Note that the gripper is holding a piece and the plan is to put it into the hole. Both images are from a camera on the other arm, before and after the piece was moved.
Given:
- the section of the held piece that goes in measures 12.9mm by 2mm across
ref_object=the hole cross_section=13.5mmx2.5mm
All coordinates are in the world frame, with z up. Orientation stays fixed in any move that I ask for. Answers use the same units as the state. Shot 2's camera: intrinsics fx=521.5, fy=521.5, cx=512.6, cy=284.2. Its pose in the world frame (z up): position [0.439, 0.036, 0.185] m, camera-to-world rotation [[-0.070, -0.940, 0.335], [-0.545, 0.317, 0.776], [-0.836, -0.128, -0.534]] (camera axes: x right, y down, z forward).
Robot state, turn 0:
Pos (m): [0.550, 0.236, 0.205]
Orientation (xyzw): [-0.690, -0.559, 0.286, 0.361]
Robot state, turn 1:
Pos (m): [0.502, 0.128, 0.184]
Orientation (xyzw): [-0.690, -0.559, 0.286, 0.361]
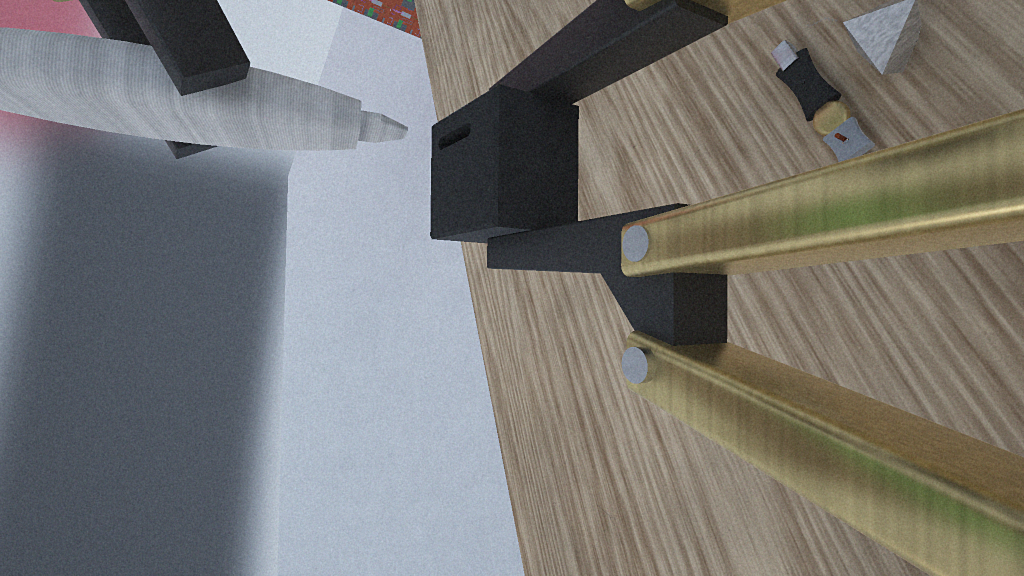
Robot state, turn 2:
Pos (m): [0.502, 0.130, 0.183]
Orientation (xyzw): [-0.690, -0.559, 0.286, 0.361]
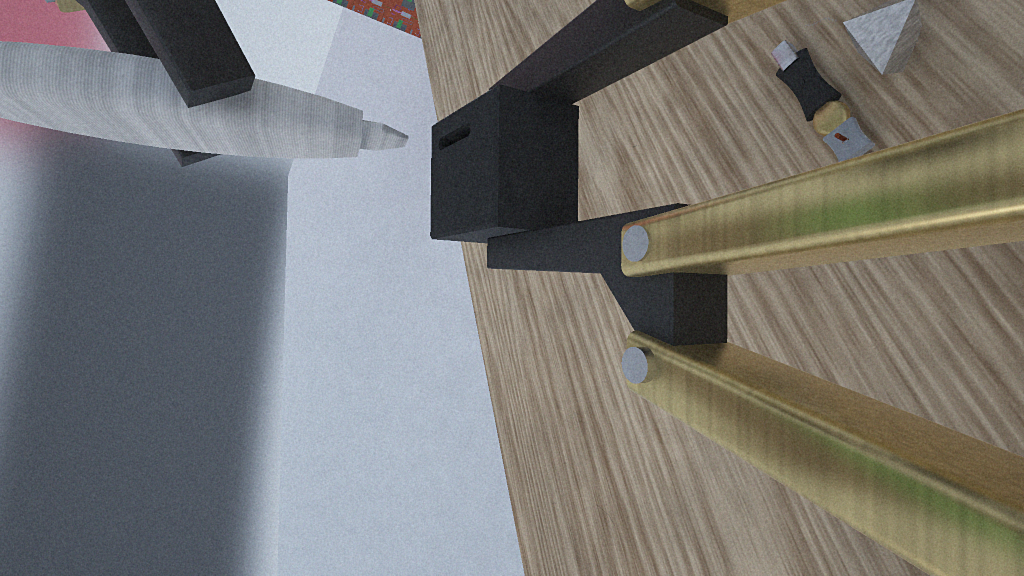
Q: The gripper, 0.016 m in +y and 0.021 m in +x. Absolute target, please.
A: [0.523, 0.146, 0.183]
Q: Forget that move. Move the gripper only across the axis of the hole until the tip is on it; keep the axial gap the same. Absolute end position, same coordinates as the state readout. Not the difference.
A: [0.499, 0.121, 0.183]
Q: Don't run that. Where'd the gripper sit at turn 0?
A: [0.550, 0.236, 0.205]
